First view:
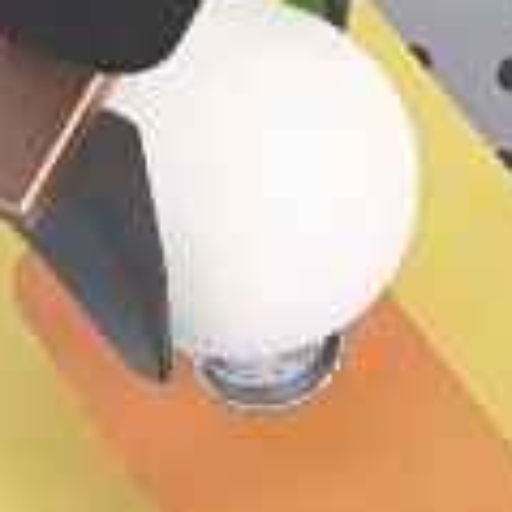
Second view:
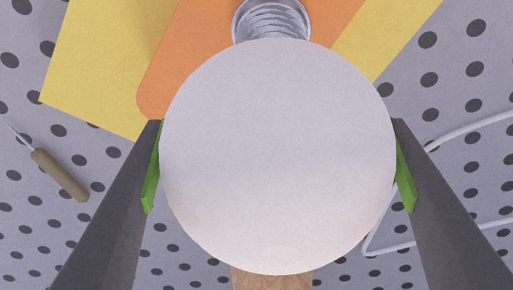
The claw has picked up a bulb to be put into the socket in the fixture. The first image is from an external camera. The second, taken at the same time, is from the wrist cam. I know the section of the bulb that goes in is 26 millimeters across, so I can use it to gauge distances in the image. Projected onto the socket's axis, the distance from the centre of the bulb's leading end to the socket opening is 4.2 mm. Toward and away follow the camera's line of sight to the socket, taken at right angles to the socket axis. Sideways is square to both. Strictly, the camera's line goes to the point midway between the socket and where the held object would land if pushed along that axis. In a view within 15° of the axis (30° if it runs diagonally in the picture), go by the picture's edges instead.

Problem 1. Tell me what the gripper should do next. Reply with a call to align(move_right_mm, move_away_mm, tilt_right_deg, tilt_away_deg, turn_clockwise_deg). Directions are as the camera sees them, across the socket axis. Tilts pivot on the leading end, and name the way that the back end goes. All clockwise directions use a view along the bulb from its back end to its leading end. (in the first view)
align(0.8, -0.8, -5, 5, 0)
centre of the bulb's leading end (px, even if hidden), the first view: [257, 323]
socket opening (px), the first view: [267, 335]
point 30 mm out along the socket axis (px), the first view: [238, 261]
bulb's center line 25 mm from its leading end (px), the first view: [250, 267]
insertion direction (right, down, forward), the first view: [0.00, 0.39, 0.92]
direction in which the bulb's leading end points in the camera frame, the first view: [-0.12, 0.35, 0.93]
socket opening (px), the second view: [271, 32]
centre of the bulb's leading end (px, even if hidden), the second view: [271, 34]
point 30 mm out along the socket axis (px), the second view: [272, 70]
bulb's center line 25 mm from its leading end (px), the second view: [272, 75]
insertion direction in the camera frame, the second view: [0.00, -0.60, 0.80]
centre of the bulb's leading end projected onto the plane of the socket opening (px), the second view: [271, 29]
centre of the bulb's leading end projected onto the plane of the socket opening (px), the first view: [261, 333]
